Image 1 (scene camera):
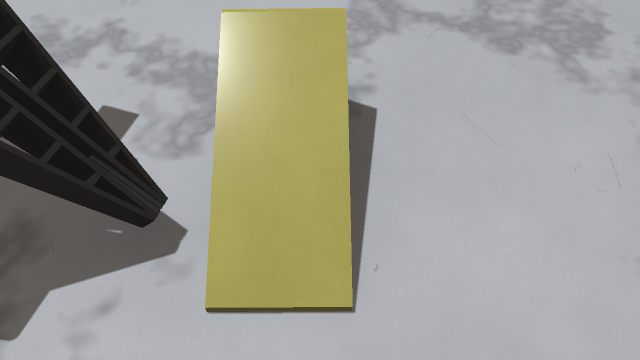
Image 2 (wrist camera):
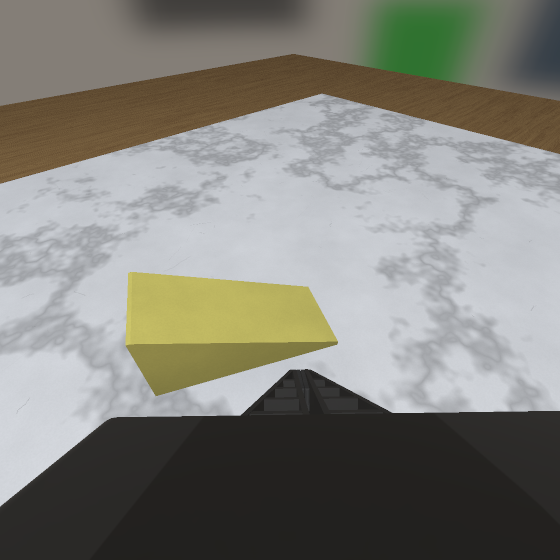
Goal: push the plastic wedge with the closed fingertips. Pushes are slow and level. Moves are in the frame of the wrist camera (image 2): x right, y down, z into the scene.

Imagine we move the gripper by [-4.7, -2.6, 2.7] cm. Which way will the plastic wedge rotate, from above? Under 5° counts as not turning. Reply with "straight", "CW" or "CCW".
CCW
